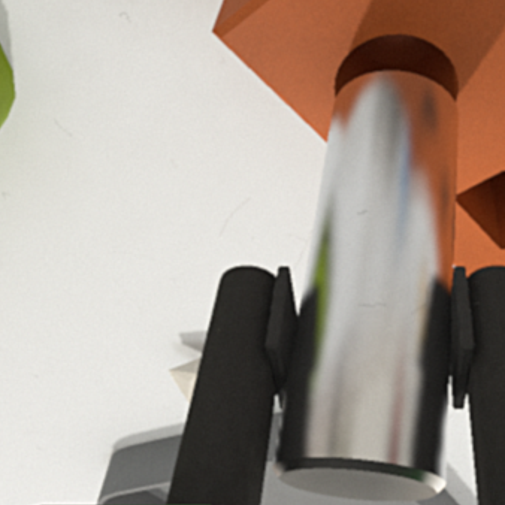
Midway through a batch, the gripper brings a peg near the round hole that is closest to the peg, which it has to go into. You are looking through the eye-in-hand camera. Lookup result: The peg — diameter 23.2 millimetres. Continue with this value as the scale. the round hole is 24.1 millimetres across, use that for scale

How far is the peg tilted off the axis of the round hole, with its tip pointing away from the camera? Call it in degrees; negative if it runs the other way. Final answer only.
-12
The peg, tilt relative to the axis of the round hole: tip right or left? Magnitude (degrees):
5 deg right
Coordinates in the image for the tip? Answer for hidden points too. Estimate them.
[396, 112]
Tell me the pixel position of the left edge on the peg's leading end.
[340, 109]
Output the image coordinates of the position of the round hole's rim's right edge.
[458, 89]
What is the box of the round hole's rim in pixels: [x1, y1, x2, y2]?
[334, 34, 458, 139]
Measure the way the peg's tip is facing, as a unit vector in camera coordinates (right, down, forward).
[0.08, -0.85, 0.52]
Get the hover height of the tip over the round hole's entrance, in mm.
7.3
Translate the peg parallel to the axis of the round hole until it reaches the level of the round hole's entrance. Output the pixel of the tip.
[396, 89]
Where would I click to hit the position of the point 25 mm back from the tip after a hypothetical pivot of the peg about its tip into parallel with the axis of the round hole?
[397, 206]
